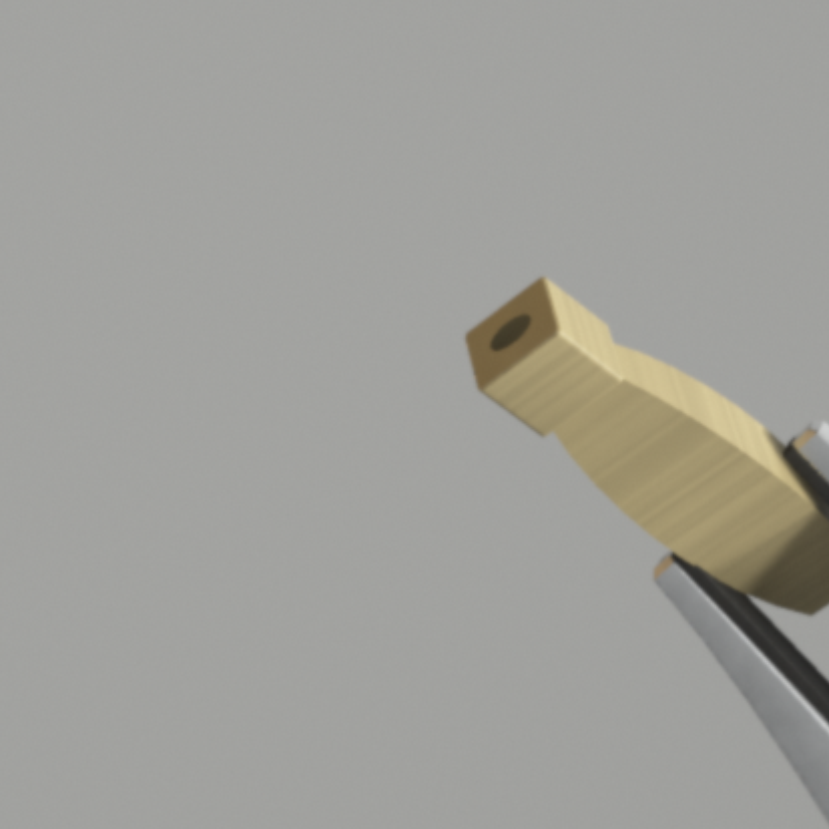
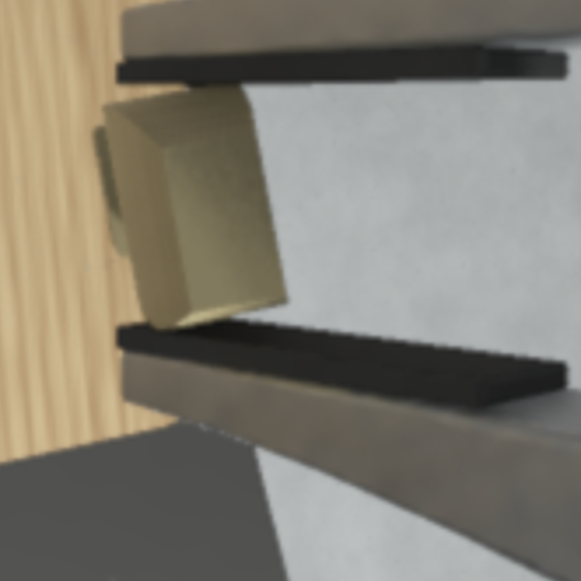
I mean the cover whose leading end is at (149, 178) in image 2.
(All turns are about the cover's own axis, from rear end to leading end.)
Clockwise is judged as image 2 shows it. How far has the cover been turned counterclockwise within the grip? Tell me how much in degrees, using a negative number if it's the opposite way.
11
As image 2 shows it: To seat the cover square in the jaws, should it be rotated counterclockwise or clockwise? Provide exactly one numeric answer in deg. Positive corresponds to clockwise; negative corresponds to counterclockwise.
11
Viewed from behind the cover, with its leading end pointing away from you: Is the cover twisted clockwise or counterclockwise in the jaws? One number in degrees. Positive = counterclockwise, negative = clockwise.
11
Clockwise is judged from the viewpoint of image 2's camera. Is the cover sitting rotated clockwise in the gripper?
no
